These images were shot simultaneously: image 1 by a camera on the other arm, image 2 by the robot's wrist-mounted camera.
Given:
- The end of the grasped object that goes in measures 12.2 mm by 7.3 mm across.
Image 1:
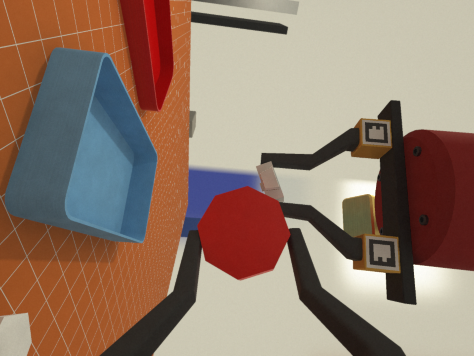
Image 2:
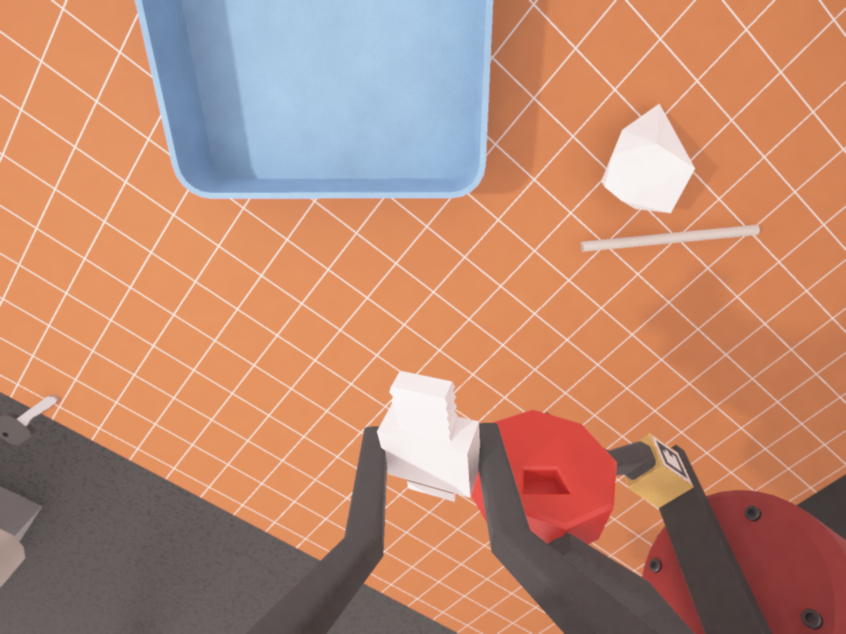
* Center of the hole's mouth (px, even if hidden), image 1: [259, 232]
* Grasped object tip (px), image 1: [269, 178]
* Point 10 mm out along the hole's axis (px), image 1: [259, 236]
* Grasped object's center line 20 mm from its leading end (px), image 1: [270, 186]
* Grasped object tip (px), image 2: [436, 483]
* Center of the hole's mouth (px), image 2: [543, 480]
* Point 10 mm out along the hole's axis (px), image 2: [551, 456]
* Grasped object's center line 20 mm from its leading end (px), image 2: [429, 434]
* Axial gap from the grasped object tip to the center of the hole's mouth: 2.6 mm
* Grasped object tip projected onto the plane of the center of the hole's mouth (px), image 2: [435, 489]
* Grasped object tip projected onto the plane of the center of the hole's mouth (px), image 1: [269, 176]

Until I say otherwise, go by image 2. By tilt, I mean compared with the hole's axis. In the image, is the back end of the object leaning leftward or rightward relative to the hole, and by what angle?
Leftward, 7°

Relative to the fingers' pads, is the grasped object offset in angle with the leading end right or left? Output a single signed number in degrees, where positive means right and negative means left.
5

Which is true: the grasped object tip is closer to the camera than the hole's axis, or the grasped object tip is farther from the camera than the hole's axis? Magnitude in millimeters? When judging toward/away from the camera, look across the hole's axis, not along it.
11.4 mm closer

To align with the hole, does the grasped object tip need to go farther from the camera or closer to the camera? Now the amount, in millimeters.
11.4 mm farther

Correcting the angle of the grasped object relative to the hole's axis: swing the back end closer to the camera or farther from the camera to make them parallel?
Farther

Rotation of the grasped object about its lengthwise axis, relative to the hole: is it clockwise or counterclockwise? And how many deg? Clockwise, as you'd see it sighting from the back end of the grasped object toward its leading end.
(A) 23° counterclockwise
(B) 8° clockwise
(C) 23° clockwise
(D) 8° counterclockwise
C

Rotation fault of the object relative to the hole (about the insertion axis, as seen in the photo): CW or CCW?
CW
